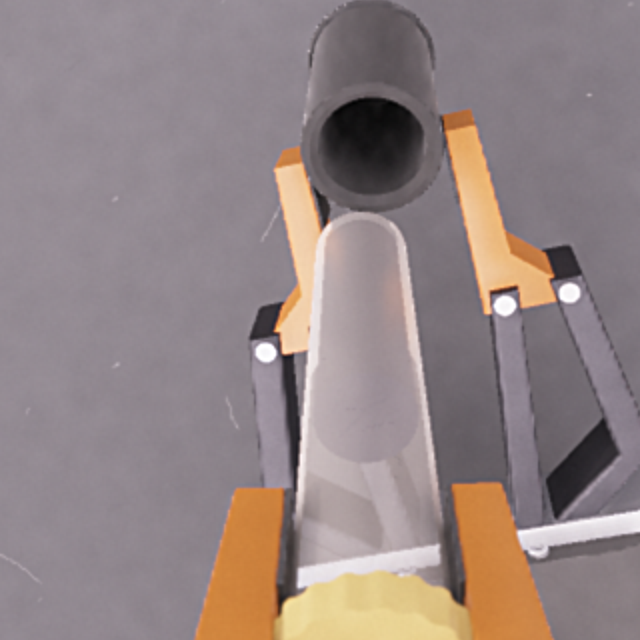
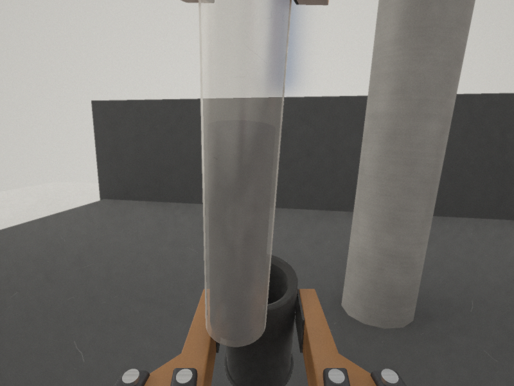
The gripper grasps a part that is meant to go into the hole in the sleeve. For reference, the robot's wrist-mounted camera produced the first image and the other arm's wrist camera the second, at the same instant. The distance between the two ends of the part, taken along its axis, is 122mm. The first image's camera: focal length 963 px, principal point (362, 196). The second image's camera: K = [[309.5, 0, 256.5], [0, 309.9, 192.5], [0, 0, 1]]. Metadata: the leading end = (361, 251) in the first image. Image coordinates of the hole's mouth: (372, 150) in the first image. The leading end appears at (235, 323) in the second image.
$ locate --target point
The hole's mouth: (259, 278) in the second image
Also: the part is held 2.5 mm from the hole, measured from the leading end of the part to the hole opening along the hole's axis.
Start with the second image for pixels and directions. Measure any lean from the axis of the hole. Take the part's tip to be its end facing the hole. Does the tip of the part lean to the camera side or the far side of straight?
It leans to the camera side, by 6.8°.

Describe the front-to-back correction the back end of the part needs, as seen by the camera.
Leaning toward the camera

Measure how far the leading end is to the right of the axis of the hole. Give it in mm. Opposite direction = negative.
-9.0

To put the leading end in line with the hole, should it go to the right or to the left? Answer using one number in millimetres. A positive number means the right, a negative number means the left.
9.0

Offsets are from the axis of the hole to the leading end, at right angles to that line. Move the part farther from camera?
Yes

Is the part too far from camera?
No

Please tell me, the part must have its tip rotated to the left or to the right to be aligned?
To the right.
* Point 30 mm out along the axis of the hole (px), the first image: (372, 217)
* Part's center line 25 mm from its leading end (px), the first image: (362, 301)
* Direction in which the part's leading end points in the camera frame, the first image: [-0.01, -0.35, 0.94]
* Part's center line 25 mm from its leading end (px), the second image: (237, 262)
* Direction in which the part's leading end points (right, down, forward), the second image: [-0.05, 0.92, 0.39]
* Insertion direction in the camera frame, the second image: [0.00, 0.86, 0.50]
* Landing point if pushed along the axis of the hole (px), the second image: (236, 328)
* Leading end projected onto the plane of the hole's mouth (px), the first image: (361, 246)
